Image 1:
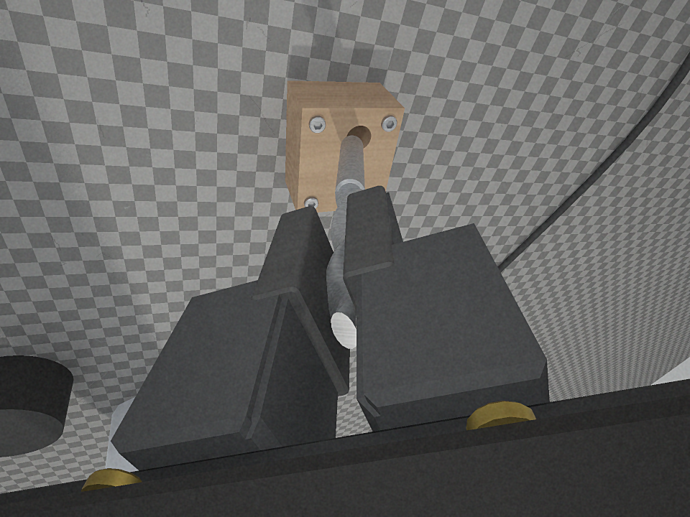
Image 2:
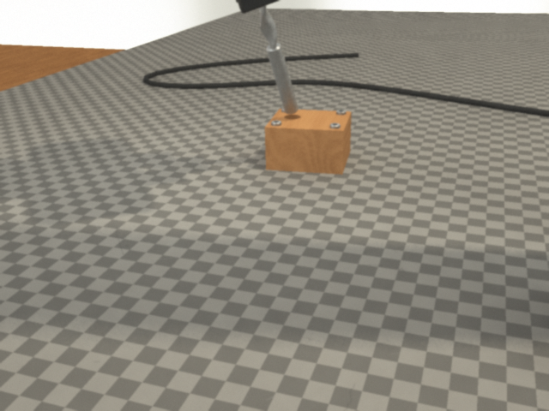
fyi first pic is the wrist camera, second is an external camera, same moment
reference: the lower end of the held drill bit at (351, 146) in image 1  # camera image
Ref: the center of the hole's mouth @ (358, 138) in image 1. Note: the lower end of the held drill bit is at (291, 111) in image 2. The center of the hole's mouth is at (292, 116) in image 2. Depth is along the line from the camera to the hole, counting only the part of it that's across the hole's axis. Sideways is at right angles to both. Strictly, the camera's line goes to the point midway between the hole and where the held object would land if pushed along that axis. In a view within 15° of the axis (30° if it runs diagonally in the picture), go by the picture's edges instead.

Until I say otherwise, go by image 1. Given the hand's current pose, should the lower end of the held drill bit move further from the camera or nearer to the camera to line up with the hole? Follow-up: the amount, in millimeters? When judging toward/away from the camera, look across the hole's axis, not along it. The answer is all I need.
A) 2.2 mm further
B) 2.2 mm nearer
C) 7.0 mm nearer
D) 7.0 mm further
A
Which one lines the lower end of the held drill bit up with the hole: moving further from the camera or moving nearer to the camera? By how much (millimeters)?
further, 2.2 mm
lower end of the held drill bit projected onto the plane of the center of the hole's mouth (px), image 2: (291, 119)
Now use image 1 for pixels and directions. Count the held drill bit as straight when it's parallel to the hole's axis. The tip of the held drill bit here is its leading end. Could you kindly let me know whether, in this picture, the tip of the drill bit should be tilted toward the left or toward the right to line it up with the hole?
The tip should be tilted toward the left.
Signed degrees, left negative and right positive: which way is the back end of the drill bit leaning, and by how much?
-10°
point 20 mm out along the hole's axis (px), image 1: (377, 165)
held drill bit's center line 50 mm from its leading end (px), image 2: (269, 33)
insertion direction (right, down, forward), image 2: [0.02, 0.91, 0.42]
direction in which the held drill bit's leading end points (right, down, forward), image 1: [0.03, -0.55, 0.83]
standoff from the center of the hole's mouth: 4.8 mm
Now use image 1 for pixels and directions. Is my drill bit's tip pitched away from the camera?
Yes.
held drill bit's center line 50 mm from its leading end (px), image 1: (349, 205)
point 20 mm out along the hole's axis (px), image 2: (292, 83)
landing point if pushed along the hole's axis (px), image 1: (347, 140)
